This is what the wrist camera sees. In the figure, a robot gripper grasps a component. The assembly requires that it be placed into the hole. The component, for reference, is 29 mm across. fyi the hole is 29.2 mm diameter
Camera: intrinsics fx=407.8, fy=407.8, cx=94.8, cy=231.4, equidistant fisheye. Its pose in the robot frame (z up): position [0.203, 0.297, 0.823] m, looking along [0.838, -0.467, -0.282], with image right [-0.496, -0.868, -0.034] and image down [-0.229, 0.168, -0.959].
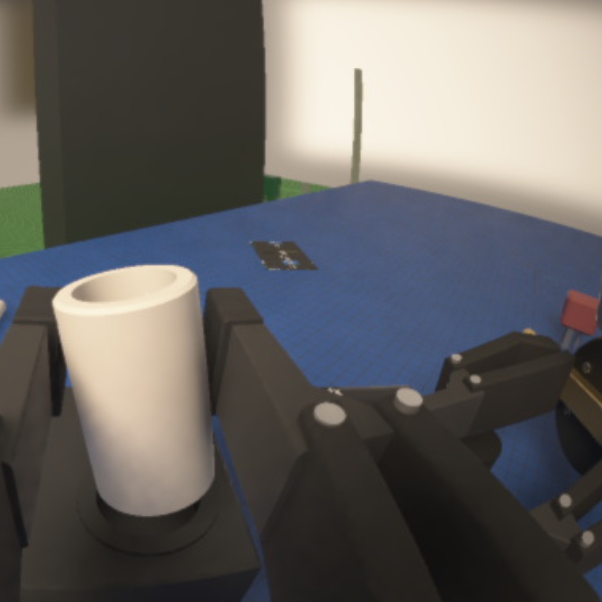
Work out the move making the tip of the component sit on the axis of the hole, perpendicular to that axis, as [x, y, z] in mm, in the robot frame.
[4.7, -2.2, 0.0]

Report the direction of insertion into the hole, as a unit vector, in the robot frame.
[0.00, 0.00, -1.00]

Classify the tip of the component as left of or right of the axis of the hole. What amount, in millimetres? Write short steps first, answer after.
Tip at (155, 473), hole at (148, 494)
Gap along the axis ≈ 15.6 mm
Pushed straight in, it lands at (151, 508)
Its miss has a component of 4.6 px right
Scale that way ≈ 3.67 px/mm
Offset = 4.6 / 3.67 = 1.3 mm
Answer: right, 1.3 mm

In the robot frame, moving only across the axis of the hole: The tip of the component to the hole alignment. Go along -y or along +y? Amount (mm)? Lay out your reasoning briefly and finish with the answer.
Move right ≈ -1.3 mm, along [-0.63, -0.77, 0.00]
Move farther from the camera ≈ 5.0 mm, along [0.77, -0.63, 0.00]
y: -1.3 × -0.77 + 5.0 × -0.63 = -2.1 mm
Answer: -y, 2.1 mm

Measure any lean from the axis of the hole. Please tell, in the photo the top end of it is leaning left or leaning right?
left

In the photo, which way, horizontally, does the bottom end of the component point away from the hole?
Right

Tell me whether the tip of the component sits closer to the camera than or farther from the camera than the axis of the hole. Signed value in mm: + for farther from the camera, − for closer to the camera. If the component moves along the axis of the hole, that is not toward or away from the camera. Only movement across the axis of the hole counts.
-5.0

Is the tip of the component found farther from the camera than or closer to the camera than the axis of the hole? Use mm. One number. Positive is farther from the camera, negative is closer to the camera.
-5.0

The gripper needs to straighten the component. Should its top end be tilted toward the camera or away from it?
toward

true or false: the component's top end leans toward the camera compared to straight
false

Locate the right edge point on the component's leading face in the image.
(214, 467)

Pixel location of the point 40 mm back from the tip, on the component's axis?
(131, 328)

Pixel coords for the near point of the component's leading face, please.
(150, 515)

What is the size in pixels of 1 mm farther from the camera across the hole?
2.7

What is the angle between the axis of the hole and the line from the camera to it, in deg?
37 deg

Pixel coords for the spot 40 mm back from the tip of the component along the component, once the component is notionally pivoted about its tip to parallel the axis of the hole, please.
(164, 338)
